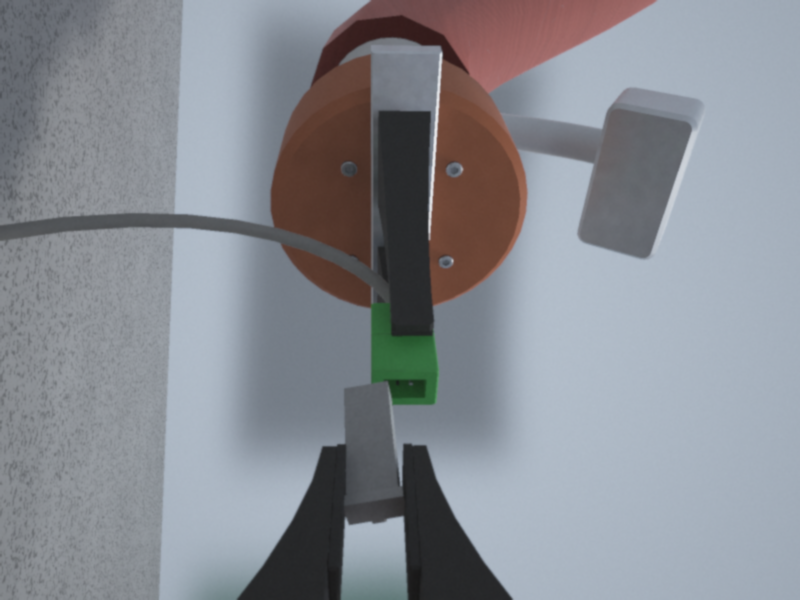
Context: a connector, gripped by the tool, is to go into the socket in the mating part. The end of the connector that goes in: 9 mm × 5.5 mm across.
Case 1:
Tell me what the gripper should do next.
Tilt the connector's rear end 3° to the left, pivoting on its tip. Turn it 10° clockwise, as seen from its rear end. Shift the connector 7.9 mm to the right and 6.9 mm away from the viewer. Then guide it straight in.
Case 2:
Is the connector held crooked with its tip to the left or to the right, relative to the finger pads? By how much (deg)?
Left, 3°
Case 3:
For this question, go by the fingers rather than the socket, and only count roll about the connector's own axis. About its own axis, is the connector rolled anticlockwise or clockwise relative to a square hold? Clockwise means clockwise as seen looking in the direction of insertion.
Anticlockwise
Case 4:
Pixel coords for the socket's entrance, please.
(404, 388)
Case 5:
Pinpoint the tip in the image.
(367, 392)
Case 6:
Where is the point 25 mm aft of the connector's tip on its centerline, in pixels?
(374, 498)
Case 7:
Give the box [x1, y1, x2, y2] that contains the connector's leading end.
[343, 379, 391, 405]
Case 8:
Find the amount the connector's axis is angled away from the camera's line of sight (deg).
47°
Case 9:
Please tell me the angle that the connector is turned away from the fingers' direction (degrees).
9°
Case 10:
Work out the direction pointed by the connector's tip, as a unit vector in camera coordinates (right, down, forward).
[-0.09, -0.62, 0.78]
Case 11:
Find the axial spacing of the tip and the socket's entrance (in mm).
7.2 mm
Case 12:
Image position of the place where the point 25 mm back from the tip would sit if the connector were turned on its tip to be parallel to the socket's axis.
(367, 498)
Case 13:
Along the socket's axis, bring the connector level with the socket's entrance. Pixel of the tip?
(367, 368)
